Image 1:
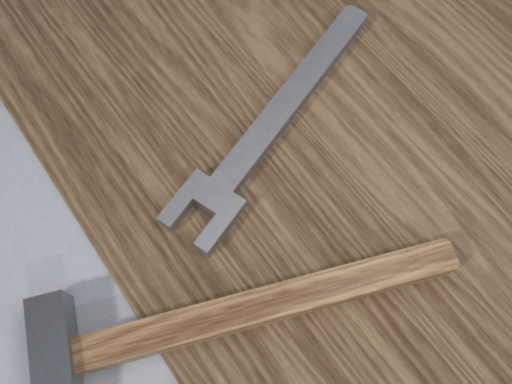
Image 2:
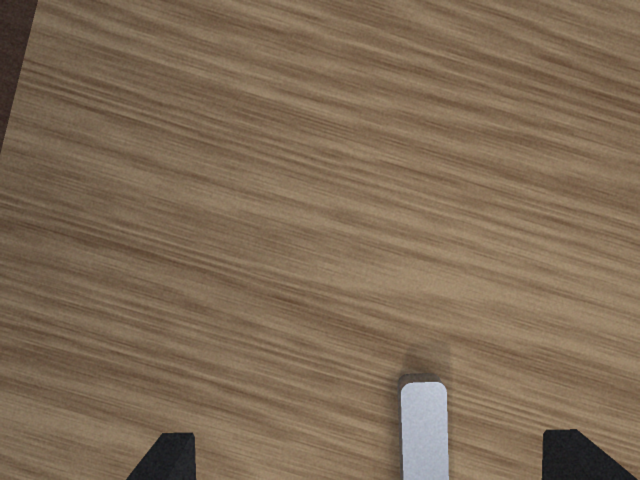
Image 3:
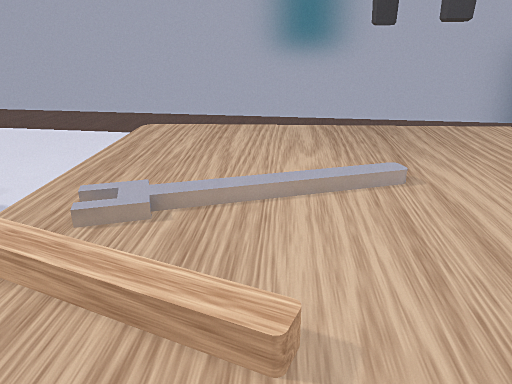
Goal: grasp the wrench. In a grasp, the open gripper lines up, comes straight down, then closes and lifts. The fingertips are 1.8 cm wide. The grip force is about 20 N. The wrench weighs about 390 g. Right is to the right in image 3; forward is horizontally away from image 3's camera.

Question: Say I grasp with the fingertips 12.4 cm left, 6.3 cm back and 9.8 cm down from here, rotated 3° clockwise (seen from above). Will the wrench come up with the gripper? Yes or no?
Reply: Yes
